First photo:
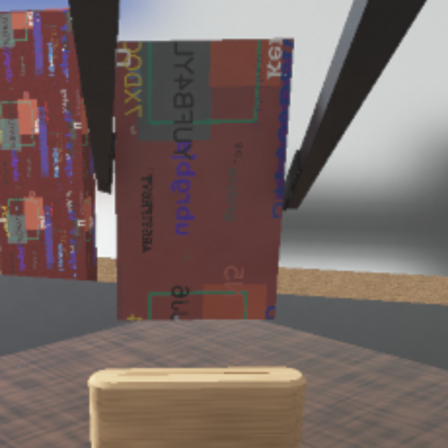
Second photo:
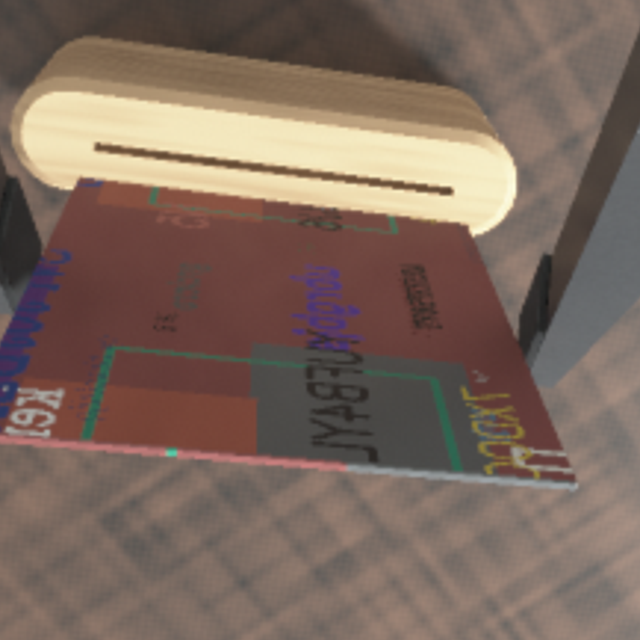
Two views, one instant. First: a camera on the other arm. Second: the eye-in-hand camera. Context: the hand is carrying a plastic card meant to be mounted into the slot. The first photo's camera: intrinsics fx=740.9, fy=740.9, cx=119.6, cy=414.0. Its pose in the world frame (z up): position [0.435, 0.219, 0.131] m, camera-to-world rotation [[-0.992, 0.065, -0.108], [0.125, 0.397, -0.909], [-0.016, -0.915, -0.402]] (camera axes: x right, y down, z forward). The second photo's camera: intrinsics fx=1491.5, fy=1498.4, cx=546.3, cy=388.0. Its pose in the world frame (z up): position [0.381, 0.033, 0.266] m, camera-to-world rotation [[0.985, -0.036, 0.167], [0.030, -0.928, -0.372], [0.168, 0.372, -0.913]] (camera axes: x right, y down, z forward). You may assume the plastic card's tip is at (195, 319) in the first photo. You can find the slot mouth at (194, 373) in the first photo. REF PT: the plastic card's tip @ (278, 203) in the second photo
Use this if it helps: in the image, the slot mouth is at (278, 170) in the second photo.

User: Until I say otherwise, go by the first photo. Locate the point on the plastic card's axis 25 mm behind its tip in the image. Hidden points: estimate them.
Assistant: (197, 246)
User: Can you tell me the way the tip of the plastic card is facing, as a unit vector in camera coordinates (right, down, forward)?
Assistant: [0.02, 0.92, 0.40]
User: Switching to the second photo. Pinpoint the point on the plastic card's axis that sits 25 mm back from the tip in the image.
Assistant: (278, 256)
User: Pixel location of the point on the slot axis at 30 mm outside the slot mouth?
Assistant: (279, 223)
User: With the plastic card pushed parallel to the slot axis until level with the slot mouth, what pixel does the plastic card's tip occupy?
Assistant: (277, 170)
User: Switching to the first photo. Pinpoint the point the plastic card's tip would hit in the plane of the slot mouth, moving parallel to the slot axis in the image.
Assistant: (194, 373)
